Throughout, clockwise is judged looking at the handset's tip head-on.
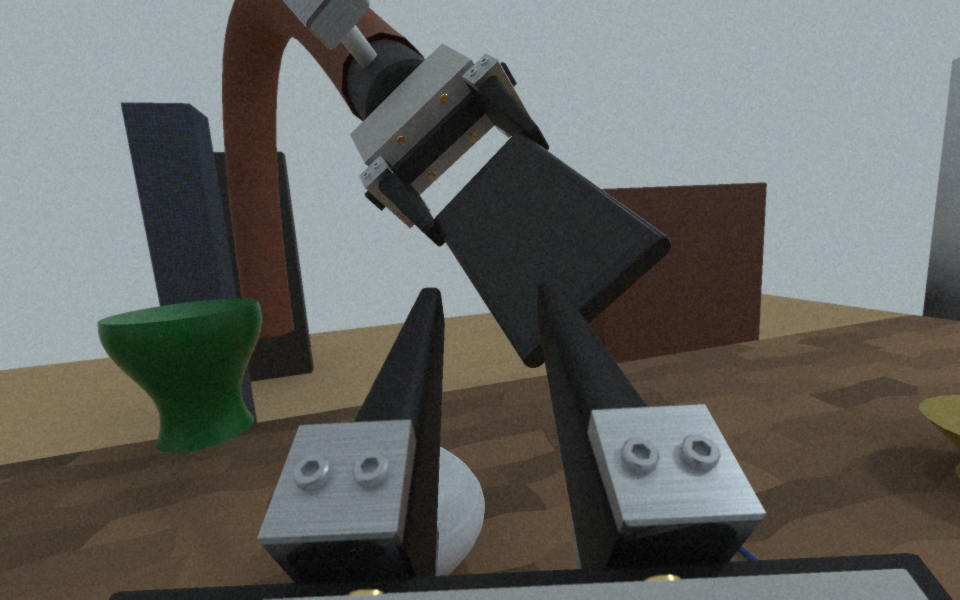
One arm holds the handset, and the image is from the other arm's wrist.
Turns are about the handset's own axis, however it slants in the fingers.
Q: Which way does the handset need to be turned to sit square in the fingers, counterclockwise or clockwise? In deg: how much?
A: clockwise, 5 deg
